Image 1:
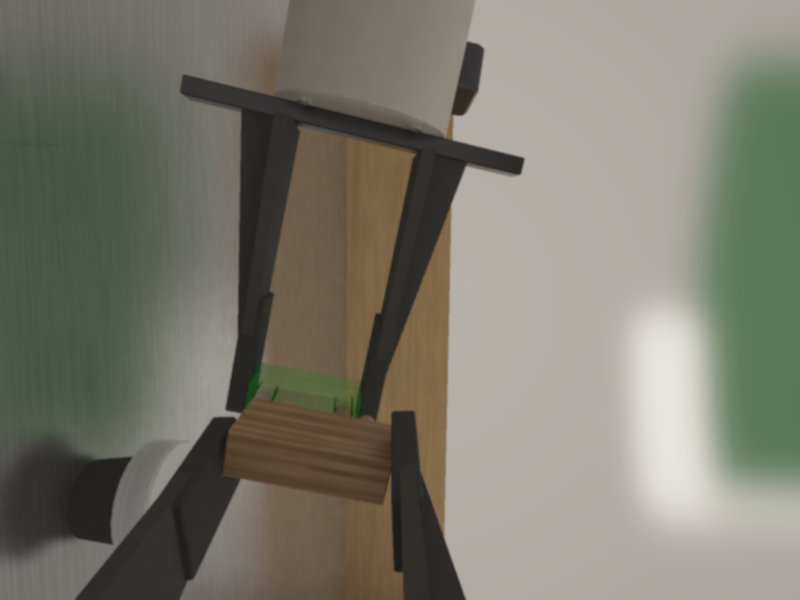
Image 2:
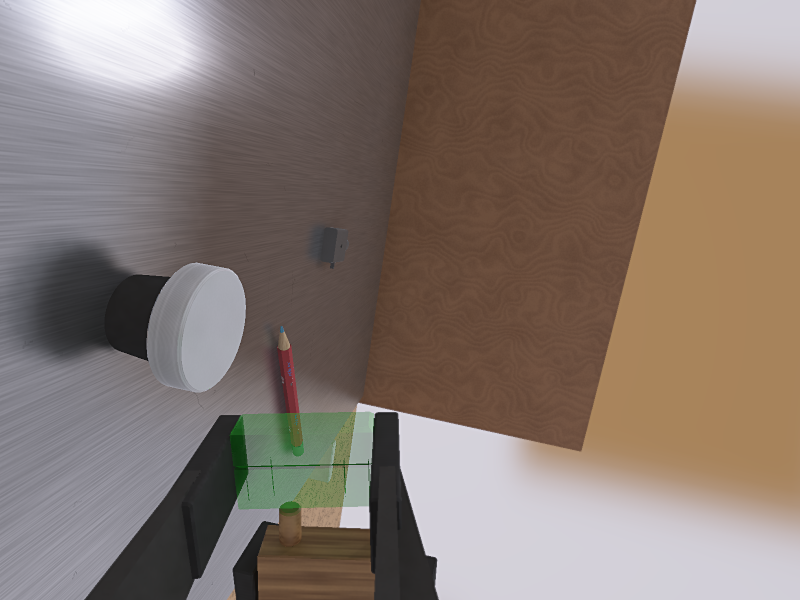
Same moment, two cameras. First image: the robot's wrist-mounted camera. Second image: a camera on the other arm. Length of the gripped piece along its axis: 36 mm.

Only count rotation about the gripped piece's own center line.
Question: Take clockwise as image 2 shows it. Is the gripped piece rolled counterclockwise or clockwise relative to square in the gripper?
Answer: Counterclockwise
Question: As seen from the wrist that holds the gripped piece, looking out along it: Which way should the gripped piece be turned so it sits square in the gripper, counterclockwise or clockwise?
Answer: Counterclockwise
